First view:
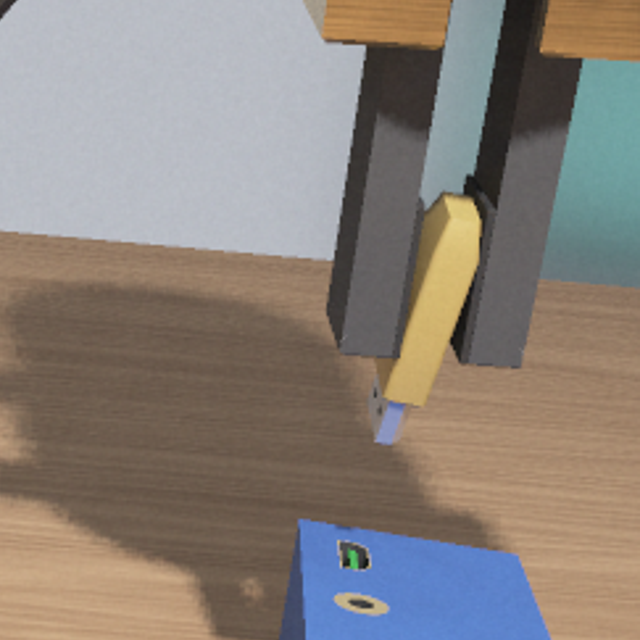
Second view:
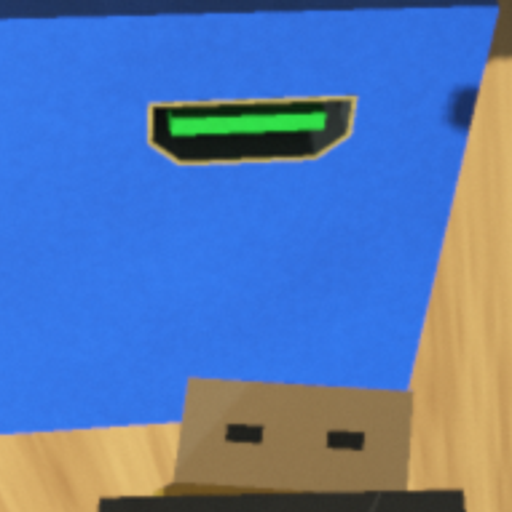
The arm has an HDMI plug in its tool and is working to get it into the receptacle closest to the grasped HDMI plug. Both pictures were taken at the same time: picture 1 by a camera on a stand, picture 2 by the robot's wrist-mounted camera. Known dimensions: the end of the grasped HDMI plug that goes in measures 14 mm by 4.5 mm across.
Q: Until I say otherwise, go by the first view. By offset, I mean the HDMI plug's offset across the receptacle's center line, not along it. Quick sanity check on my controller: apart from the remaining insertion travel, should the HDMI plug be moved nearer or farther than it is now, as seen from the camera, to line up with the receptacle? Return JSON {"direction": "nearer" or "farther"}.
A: {"direction": "farther"}
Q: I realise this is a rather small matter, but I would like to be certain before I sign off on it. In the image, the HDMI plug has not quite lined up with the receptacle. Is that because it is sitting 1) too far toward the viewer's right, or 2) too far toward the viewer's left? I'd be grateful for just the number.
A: 1
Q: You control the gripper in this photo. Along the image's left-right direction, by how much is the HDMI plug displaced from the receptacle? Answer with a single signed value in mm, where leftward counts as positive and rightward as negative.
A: -1.0 mm
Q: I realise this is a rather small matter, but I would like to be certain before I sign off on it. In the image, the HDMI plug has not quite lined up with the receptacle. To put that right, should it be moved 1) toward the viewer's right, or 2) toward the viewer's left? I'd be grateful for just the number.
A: 2
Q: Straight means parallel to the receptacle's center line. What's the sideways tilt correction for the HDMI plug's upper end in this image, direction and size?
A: Left, 8°
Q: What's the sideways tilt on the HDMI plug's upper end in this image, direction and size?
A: Right, 8°
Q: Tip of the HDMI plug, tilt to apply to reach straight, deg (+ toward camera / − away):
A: 14°
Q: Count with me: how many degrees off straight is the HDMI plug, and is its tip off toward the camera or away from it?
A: 14 degrees, away from the camera.
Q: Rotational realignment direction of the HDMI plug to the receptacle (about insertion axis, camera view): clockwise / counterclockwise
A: clockwise
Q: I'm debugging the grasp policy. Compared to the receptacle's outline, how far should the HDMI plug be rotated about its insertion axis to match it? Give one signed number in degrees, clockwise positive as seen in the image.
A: 6°
